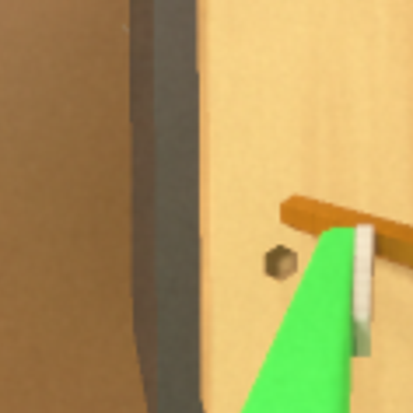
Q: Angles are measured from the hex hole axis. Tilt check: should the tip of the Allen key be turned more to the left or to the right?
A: right

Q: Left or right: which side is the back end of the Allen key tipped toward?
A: Right

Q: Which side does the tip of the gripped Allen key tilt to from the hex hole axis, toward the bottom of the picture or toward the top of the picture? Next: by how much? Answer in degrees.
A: 0°

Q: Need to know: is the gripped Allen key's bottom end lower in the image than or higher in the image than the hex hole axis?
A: Higher

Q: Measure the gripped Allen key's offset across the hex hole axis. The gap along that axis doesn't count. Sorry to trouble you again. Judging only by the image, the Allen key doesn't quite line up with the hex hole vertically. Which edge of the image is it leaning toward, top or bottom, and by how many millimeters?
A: Top, 7.3 mm

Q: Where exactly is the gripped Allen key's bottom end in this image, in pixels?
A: (294, 211)

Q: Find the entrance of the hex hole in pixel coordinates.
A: (280, 263)

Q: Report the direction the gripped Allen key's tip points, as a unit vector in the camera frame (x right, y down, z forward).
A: [-0.38, 0.02, 0.92]

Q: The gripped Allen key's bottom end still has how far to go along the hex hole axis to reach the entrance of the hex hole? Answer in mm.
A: Can't tell exactly when looking along the axis: probably 0 to 12 mm. A look from the side would help.

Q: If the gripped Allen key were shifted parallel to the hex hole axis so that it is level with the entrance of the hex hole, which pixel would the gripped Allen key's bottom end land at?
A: (285, 204)
